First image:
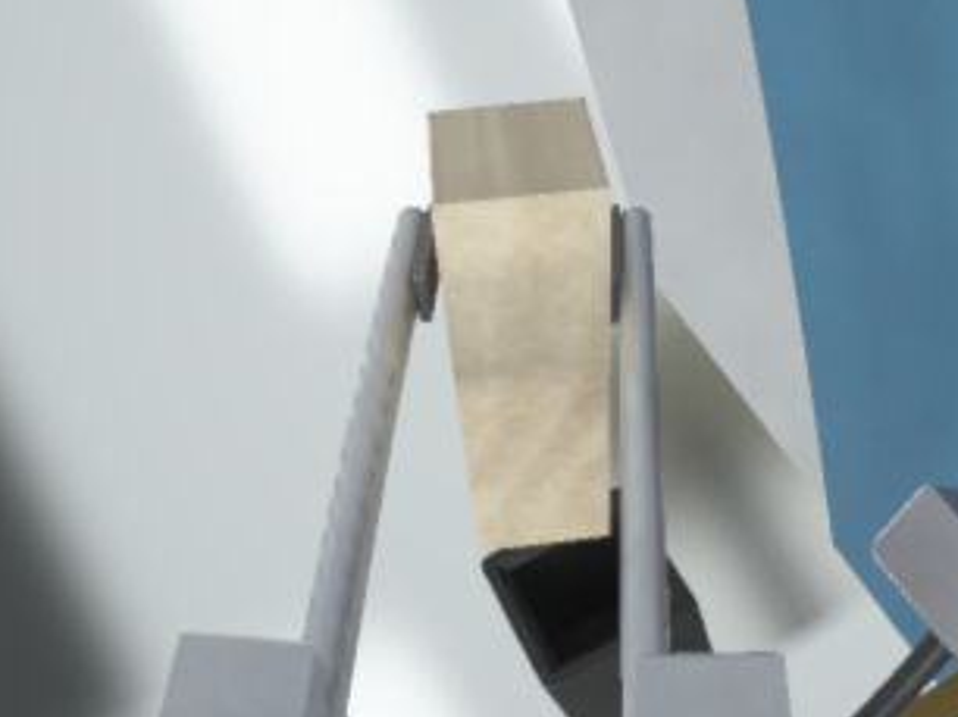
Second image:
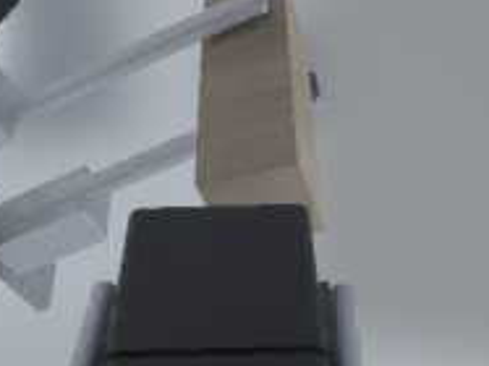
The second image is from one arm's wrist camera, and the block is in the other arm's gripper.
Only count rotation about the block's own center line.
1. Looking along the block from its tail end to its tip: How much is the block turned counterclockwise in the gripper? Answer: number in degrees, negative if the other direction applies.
10
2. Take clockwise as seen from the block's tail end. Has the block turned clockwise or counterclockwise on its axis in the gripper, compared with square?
counterclockwise
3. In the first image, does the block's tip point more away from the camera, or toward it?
away
